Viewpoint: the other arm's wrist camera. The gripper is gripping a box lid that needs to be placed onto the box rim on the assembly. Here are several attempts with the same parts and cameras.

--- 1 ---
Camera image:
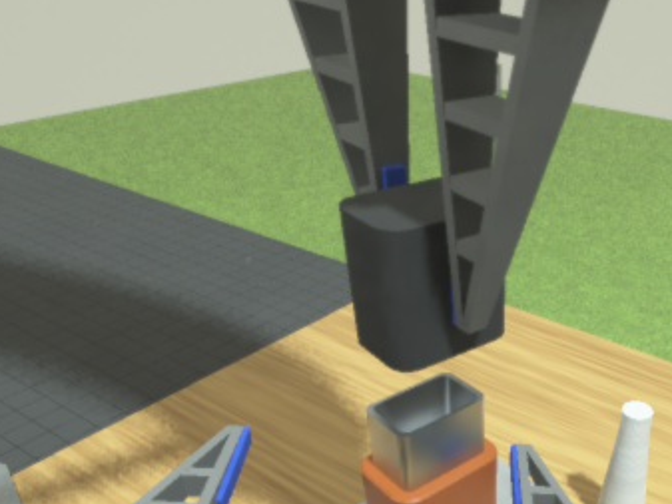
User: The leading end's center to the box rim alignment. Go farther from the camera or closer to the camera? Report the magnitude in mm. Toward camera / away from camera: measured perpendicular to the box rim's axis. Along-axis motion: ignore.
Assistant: 9.9 mm closer
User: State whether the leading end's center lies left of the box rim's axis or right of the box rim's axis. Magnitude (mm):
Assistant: 2.4 mm right
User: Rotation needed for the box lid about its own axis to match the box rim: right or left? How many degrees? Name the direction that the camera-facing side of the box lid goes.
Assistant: 3 degrees right
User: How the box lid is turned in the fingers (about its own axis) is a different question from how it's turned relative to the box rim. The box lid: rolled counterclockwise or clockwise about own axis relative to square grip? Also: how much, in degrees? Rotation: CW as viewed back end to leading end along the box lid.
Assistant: 0 degrees
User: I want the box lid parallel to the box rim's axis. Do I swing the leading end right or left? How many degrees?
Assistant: 0 degrees
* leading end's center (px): (432, 335)
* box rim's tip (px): (426, 402)
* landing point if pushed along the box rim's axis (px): (435, 377)
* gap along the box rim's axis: 11.0 mm

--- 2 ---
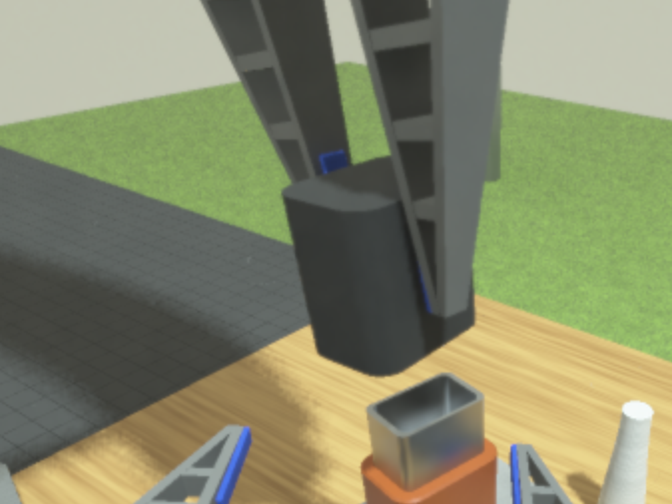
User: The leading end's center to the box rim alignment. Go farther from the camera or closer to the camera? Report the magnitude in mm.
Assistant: 3.0 mm farther
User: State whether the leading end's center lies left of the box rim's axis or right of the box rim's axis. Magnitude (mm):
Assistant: 4.4 mm left
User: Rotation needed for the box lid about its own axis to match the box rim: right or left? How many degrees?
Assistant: 12 degrees left
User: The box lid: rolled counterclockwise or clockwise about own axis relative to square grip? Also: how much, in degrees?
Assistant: 12 degrees counterclockwise
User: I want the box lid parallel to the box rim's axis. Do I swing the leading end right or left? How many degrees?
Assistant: 2 degrees left
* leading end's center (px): (399, 335)
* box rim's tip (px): (426, 402)
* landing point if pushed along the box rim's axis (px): (406, 411)
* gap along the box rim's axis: 18.9 mm

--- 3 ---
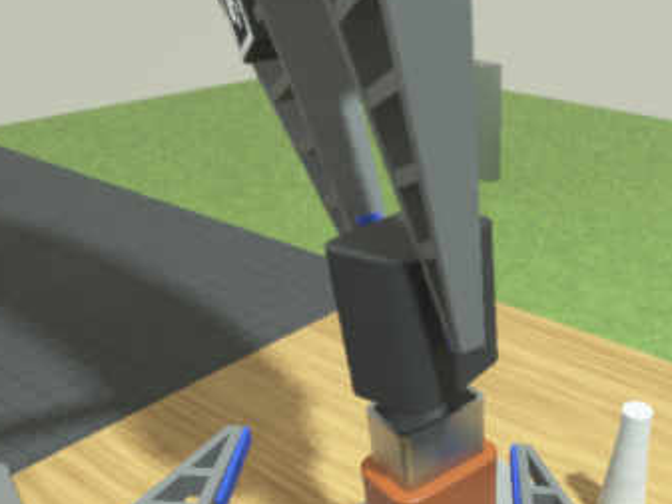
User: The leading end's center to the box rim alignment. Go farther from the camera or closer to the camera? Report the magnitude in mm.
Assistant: 1.9 mm farther
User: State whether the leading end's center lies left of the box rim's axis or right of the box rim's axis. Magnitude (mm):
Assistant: 0.9 mm right
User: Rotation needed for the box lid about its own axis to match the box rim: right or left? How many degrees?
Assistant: 16 degrees left
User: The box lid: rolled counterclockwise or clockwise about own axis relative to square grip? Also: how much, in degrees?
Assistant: 29 degrees counterclockwise
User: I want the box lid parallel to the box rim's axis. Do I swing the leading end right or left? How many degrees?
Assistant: 2 degrees left
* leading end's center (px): (428, 373)
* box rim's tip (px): (426, 402)
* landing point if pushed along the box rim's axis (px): (430, 407)
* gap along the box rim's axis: 8.8 mm

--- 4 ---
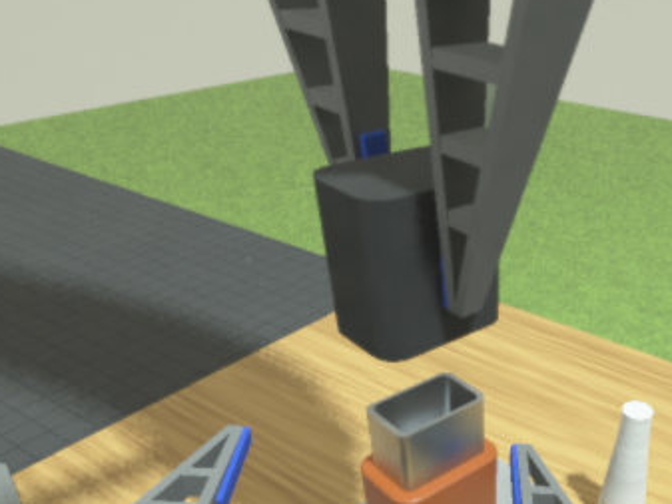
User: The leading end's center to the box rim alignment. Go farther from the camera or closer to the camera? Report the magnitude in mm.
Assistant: 0.0 mm
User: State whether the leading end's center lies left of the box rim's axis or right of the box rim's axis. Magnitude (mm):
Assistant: 0.0 mm
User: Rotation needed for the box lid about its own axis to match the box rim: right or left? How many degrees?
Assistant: 0 degrees
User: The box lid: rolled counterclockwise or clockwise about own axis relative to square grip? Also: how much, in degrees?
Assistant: 0 degrees
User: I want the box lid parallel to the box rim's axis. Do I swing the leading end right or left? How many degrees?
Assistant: 0 degrees
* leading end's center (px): (420, 322)
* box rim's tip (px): (426, 402)
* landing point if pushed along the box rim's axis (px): (426, 402)
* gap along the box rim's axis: 19.8 mm

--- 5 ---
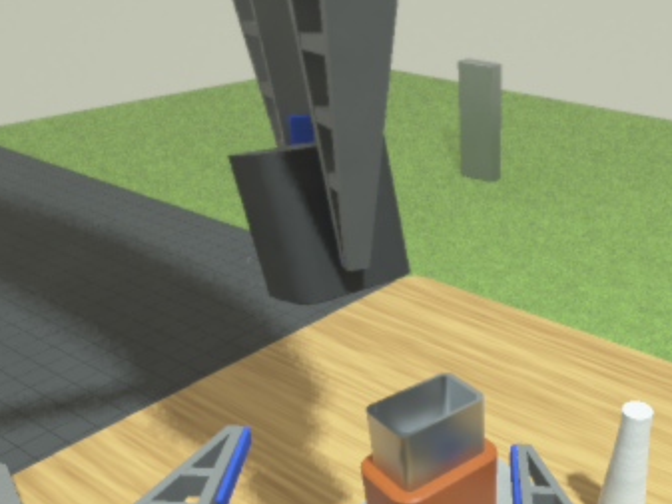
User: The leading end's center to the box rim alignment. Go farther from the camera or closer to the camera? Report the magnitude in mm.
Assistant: 27.9 mm closer
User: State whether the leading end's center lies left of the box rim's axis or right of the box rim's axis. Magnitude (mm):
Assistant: 15.6 mm left
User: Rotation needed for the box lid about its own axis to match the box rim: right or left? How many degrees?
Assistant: 3 degrees left
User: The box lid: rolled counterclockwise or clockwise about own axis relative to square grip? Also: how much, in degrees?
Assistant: 16 degrees counterclockwise
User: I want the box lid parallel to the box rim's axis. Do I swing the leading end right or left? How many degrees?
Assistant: 6 degrees left
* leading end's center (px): (341, 284)
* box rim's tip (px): (426, 402)
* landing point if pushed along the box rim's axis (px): (350, 344)
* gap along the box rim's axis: 16.1 mm

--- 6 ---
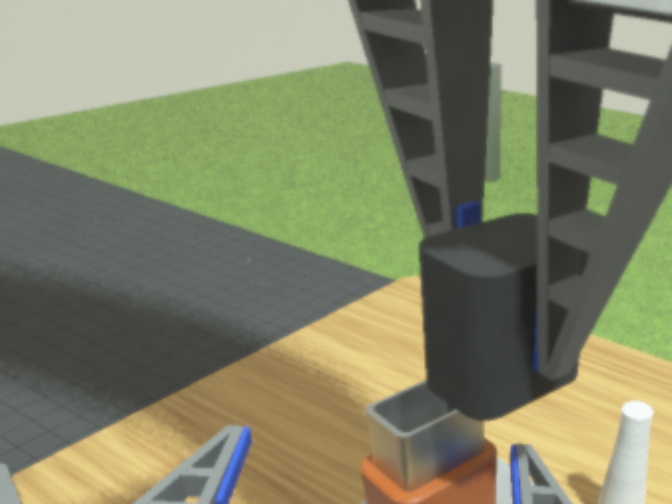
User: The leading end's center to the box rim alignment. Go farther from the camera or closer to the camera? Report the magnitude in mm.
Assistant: 4.1 mm farther
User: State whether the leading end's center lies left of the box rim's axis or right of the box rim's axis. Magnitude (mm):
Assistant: 16.8 mm right
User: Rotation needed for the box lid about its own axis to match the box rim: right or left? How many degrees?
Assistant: 1 degree right
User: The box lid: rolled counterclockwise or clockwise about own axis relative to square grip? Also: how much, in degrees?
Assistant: 0 degrees
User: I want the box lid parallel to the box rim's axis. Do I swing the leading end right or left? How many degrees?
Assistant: 1 degree right
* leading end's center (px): (503, 378)
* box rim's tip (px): (426, 402)
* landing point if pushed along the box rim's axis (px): (502, 411)
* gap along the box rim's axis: 8.5 mm

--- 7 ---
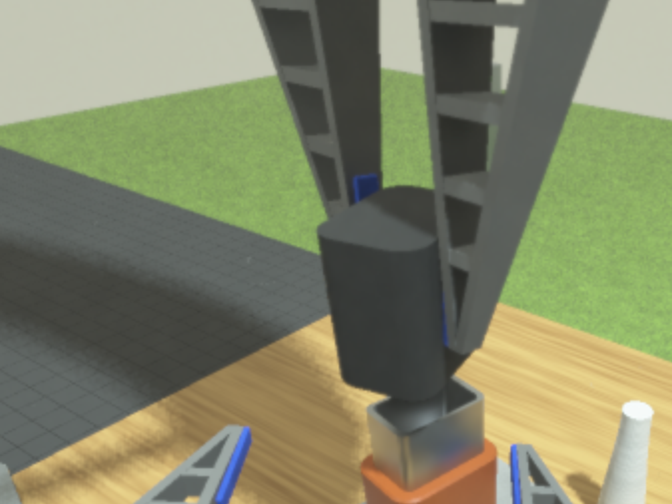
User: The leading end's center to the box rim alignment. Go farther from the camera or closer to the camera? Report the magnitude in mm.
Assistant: 1.2 mm farther
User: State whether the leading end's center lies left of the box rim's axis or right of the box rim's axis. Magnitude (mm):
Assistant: 1.7 mm left
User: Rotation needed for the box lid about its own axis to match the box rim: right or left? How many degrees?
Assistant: 25 degrees left
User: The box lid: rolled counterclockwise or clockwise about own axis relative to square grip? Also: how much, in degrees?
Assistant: 25 degrees counterclockwise
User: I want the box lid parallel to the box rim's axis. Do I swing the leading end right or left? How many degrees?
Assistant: 0 degrees
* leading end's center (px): (414, 357)
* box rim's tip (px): (426, 402)
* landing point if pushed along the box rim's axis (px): (418, 405)
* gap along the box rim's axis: 12.4 mm

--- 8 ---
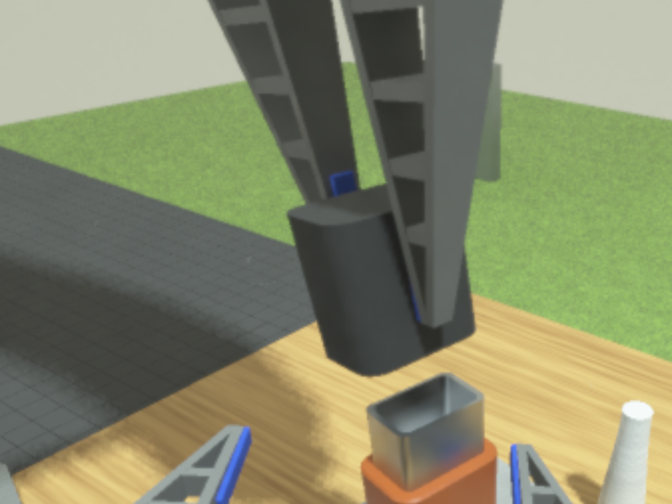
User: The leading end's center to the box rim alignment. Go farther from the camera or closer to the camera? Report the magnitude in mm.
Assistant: 6.2 mm closer
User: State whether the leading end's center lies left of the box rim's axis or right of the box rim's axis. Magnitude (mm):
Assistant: 4.0 mm left
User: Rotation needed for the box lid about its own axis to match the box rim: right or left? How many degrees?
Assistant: 0 degrees
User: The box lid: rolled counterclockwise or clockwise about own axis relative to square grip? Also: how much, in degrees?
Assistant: 0 degrees
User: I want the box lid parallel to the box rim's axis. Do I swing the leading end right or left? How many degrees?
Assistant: 6 degrees left
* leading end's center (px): (402, 342)
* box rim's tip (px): (426, 402)
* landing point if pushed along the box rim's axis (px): (406, 387)
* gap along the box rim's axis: 11.9 mm
